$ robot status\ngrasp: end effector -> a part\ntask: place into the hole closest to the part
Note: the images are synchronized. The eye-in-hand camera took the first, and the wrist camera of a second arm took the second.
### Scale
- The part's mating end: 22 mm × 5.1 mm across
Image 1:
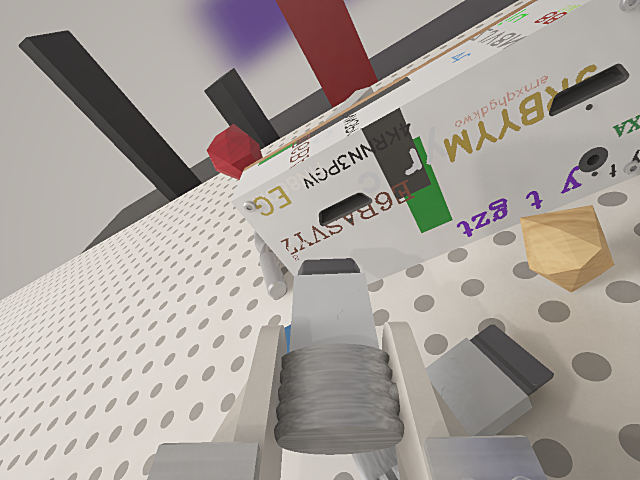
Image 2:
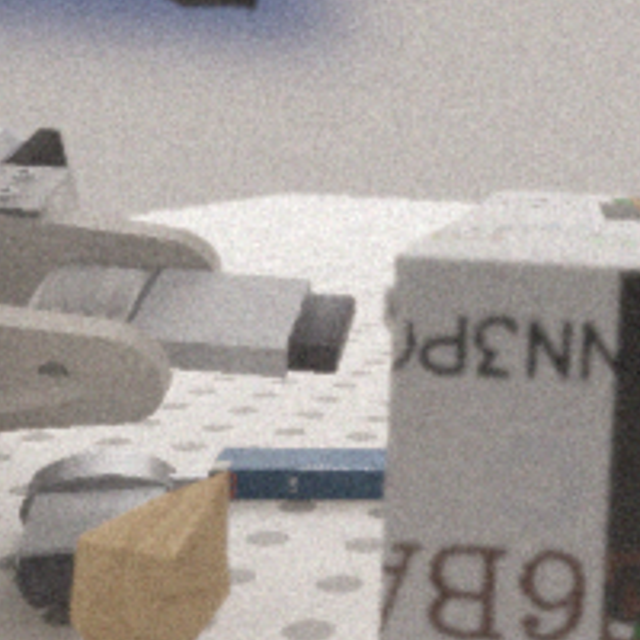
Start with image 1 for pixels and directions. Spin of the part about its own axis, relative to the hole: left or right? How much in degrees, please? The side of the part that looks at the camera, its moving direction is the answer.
28 deg right

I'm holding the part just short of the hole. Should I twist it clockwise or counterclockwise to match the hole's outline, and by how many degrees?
Counterclockwise, 28 degrees.

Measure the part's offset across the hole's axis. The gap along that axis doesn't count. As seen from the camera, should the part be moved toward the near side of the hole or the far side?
near

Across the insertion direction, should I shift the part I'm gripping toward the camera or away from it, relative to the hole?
I should shift it toward the camera.

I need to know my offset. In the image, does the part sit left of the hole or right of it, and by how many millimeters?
Left of it, 7.3 mm

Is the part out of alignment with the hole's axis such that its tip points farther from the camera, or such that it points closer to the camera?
farther

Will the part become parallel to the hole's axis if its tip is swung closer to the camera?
yes

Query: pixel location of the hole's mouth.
[343, 208]

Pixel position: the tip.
[328, 264]

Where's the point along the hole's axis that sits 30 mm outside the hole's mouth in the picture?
[348, 254]

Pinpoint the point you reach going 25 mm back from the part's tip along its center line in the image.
[331, 318]

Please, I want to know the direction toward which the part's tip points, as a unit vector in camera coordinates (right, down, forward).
[-0.02, -0.57, 0.82]

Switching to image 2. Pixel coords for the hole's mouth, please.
[482, 334]

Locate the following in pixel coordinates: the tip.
[347, 330]

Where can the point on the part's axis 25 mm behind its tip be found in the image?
[219, 320]

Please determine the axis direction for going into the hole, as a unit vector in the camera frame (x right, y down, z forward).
[1.00, 0.05, 0.01]

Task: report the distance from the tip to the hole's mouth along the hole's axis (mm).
27.4

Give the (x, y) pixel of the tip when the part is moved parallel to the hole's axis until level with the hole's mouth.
[486, 337]

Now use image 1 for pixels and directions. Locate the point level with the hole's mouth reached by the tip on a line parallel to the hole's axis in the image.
[326, 221]

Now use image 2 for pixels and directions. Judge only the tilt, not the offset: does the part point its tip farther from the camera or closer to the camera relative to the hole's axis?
farther

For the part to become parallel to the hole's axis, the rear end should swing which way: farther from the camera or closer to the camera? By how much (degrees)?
2 deg farther
